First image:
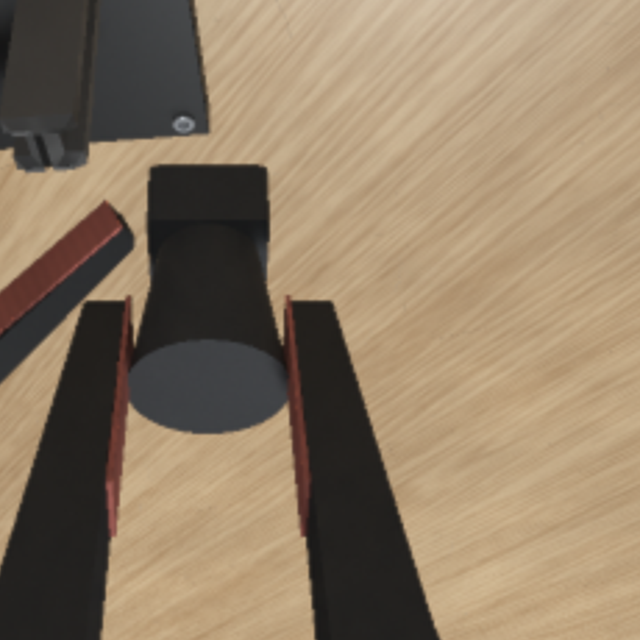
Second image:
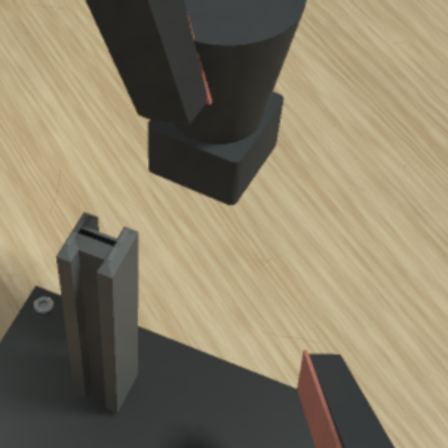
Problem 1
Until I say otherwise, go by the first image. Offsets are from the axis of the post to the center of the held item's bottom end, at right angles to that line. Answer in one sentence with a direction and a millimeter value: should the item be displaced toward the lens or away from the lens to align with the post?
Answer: It should be displaced 7 mm toward the lens.

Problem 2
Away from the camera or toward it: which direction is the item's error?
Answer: Away from the camera.

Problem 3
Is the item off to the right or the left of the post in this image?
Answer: The right

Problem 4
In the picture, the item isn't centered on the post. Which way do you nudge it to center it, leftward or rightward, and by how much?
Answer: Leftward, 26 mm

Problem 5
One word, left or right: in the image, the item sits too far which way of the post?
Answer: right

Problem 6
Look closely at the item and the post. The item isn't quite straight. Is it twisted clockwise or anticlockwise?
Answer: clockwise

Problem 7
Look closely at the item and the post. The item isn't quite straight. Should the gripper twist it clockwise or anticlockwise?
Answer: anticlockwise

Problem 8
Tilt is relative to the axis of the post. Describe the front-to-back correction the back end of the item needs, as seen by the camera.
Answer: Leaning away from the camera
